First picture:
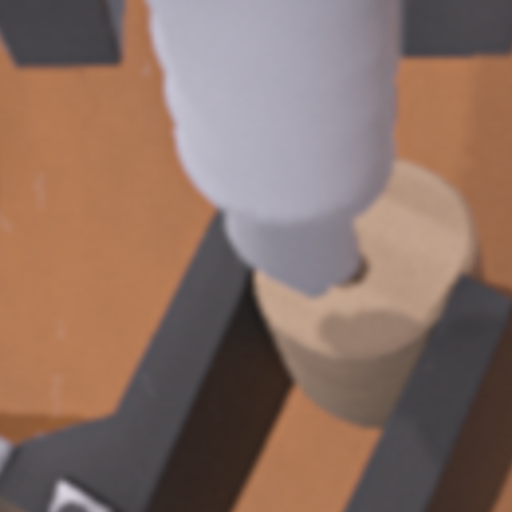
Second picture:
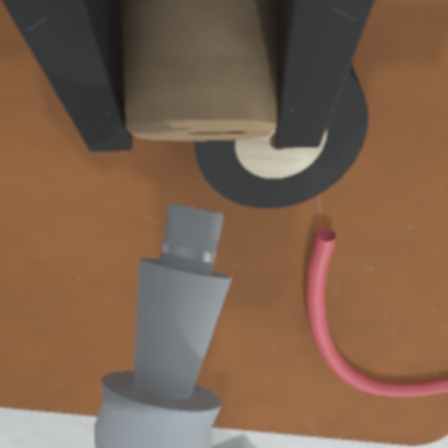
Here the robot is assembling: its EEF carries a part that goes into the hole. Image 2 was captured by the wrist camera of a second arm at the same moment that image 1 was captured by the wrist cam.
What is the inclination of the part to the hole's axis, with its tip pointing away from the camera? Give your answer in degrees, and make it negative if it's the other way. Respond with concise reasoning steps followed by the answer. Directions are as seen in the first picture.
If it were straight, the part would be seen about 33° from end-on
It's seen about 23° from end-on
Its back end leans 33 - 23 = 10° toward the camera, so its tip points away from the camera
Answer: 10

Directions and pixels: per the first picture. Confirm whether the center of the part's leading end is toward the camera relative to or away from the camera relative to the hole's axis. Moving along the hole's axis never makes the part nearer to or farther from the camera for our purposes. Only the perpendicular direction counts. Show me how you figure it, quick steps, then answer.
The first picture: tip at [296, 273], hole at [332, 260]
The second picture: tip at [196, 208], hole at [217, 132]
Let g be the gap along the axis, d the offset away from the first picture's camera, and s the offset to the right in the first picture
s ≈ -3.3 mm
In the first picture it looks 0.1 mm out along the axis: 0.54 g + 0.84 d + 0.02 s = 0.1
In the second picture it looks 8.4 mm out along the axis: 1.0 g + 0.05 d + 0.07 s = 8.4
Solving: g = 8.9 mm, d = -5.5 mm
Answer: Toward

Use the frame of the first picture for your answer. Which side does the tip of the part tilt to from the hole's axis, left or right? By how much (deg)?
Left, 7 deg

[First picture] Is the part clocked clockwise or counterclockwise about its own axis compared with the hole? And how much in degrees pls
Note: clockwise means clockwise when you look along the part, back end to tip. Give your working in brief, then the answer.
Across its tip, its midline runs from [262, 255] to [330, 290]
Matched to the hole, that would run from [264, 252] to [328, 293]
So it's rolled about 5° counterclockwise
Answer: Counterclockwise, 5 deg
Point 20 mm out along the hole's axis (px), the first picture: [288, 130]
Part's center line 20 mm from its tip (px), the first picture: [287, 163]
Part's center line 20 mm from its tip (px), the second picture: [166, 364]
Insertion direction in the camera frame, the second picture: [-0.01, -0.95, -0.30]
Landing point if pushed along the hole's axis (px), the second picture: [195, 128]
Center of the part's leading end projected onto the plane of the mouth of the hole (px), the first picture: [315, 323]

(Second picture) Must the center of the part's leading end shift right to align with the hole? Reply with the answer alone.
Yes

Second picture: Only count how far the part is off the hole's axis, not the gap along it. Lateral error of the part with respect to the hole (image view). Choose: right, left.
Left
